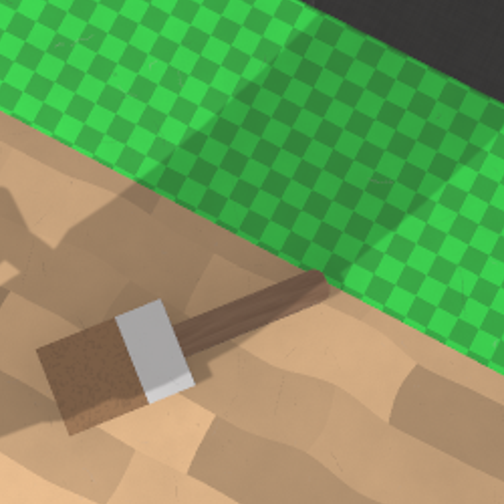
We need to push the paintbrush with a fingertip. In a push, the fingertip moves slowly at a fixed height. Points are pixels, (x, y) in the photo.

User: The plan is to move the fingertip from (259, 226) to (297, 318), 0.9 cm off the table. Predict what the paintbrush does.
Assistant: It slides, and turns clockwise by about 15° (seen from above).
